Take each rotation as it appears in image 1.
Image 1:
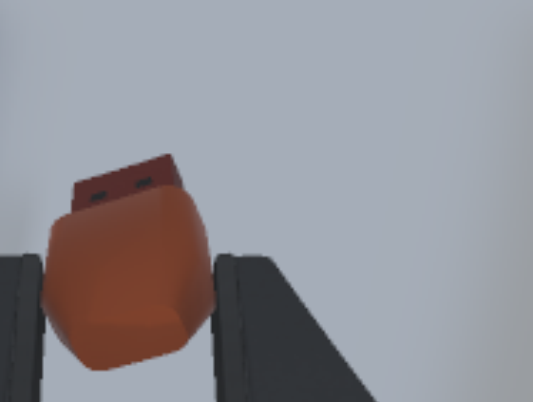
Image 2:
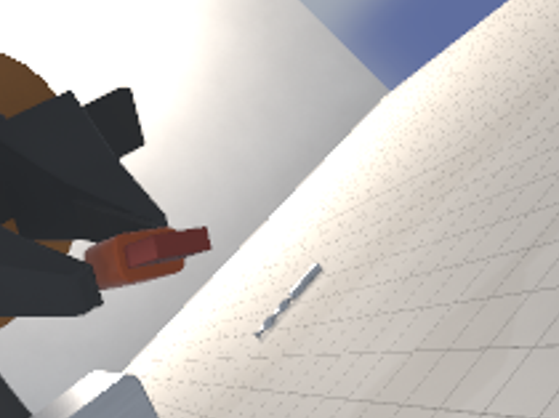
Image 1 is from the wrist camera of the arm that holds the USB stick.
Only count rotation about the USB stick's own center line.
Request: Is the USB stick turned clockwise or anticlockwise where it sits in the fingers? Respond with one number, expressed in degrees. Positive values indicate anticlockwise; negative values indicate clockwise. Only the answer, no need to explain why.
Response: 21

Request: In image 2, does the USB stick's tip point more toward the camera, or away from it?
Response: toward
